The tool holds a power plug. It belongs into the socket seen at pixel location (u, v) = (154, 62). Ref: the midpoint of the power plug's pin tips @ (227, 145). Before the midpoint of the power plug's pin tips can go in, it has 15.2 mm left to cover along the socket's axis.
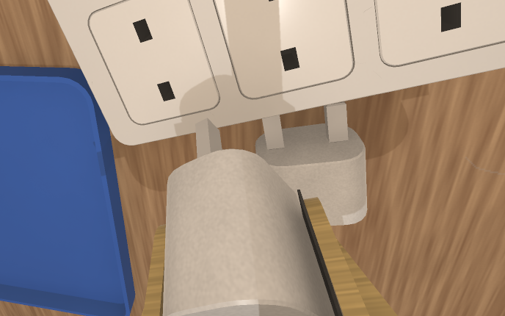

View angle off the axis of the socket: 23.6°
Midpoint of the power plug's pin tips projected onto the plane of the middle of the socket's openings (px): (228, 120)
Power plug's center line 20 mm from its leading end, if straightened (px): (225, 192)
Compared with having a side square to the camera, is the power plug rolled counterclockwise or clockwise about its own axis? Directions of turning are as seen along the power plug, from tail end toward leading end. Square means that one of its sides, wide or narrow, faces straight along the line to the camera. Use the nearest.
Counterclockwise
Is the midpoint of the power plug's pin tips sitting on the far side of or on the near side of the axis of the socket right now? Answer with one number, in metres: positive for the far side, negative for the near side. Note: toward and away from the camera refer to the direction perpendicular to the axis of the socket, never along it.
0.0125
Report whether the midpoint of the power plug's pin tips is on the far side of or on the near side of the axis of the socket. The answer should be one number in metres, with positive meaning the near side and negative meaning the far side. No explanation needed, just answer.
-0.0125
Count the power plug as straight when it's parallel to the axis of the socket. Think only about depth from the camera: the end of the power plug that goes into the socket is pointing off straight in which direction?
Toward the camera
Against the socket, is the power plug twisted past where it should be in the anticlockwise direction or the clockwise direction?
anticlockwise
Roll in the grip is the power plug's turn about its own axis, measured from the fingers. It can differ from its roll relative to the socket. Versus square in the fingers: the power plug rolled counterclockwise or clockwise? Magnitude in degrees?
16.3° counterclockwise
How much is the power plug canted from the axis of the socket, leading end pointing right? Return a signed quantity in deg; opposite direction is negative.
-13.4
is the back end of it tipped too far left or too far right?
right
